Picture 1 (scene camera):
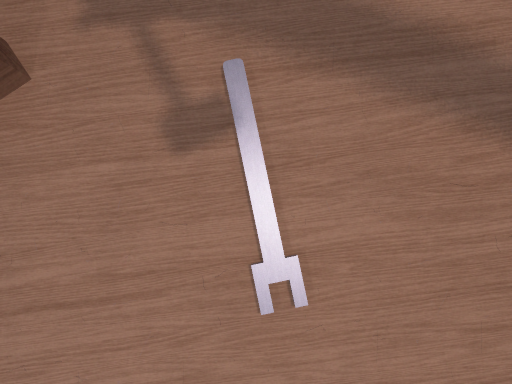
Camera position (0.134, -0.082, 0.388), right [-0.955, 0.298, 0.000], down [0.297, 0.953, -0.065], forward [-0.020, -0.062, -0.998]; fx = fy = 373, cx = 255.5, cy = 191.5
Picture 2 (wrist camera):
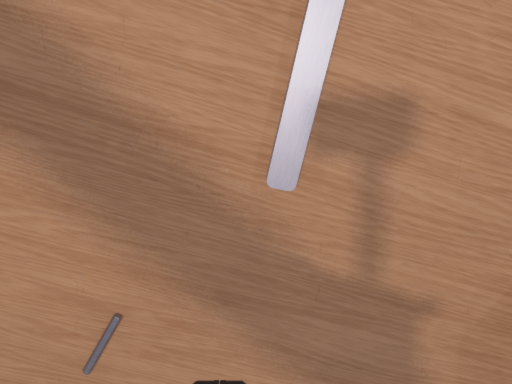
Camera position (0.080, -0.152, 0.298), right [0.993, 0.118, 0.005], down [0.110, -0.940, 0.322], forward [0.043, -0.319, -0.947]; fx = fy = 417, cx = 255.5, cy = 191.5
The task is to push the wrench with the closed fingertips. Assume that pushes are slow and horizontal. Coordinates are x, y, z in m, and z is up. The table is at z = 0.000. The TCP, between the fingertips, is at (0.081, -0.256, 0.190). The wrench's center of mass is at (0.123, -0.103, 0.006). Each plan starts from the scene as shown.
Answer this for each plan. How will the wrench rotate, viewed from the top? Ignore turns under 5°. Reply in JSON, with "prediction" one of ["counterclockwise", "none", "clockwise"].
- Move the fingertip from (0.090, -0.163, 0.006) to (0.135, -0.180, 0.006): {"prediction": "counterclockwise"}
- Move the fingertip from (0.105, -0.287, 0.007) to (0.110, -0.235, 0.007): {"prediction": "none"}
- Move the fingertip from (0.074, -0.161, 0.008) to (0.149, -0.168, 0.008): {"prediction": "counterclockwise"}
